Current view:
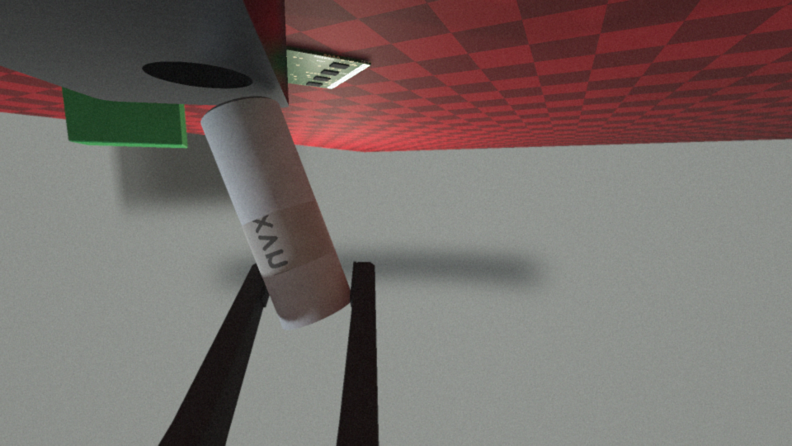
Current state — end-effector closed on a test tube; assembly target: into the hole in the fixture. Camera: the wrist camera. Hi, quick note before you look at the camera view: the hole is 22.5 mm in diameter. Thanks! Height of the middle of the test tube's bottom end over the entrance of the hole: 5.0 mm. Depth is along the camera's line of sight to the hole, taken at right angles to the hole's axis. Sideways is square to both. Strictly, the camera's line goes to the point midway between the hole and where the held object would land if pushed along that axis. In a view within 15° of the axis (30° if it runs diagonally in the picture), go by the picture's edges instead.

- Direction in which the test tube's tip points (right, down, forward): [-0.35, -0.94, -0.06]
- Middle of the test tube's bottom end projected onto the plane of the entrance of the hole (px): x=239, y=93
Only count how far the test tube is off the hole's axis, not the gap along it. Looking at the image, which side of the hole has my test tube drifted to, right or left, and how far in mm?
Right, 8.6 mm
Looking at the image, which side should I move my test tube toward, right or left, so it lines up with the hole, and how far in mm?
Left, 8.6 mm
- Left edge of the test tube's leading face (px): x=203, y=119
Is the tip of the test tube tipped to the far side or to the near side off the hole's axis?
Far side
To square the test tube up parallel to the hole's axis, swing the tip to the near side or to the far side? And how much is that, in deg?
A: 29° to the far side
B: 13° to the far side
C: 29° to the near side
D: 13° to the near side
D
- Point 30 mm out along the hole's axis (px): x=210, y=204
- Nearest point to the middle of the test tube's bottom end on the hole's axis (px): x=202, y=99
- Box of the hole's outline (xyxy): [141, 61, 252, 88]
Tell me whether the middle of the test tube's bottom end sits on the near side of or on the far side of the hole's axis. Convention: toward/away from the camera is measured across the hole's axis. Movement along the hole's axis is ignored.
Far side
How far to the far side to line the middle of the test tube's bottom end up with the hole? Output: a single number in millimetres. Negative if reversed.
-14.7
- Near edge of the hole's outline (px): x=197, y=63
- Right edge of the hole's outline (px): x=252, y=82
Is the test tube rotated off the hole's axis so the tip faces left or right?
Left
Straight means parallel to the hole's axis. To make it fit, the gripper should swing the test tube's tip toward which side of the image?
Right
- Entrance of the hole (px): x=201, y=76
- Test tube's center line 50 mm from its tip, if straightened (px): x=250, y=281
